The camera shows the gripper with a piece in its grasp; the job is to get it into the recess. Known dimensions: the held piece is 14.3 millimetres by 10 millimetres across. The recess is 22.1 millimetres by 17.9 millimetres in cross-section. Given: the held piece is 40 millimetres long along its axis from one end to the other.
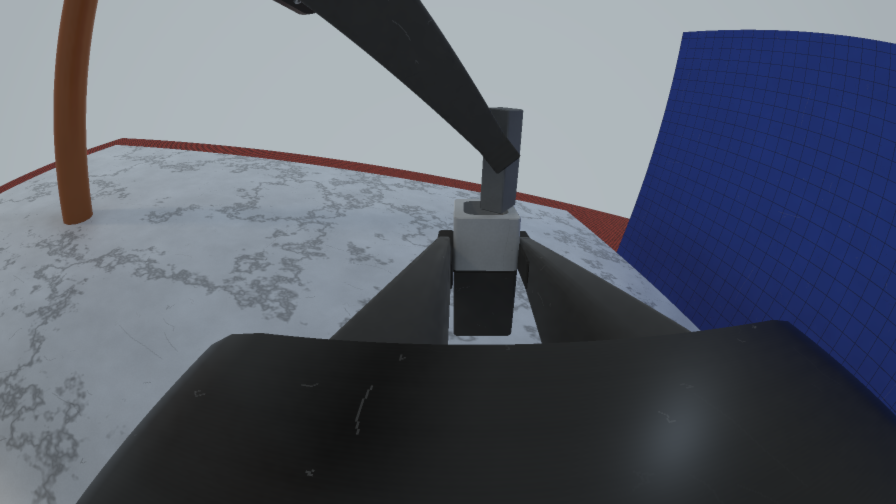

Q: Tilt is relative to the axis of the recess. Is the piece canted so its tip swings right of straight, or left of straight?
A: Left

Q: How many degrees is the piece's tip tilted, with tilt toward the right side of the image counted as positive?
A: -2°

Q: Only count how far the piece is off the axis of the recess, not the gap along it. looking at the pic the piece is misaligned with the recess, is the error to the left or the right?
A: to the right

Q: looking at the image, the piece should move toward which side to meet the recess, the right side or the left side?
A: the left side

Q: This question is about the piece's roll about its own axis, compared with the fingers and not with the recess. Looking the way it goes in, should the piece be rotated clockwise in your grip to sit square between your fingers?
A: No

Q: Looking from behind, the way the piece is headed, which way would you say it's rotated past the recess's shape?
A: Clockwise.

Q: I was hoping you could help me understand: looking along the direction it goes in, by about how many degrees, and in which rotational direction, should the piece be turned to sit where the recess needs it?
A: 32° counterclockwise

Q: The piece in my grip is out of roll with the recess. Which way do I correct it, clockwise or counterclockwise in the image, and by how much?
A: Counterclockwise, by 32°.

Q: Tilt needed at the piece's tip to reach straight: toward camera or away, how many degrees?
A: Toward, 5°

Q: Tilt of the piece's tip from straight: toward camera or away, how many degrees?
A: Away, 5°
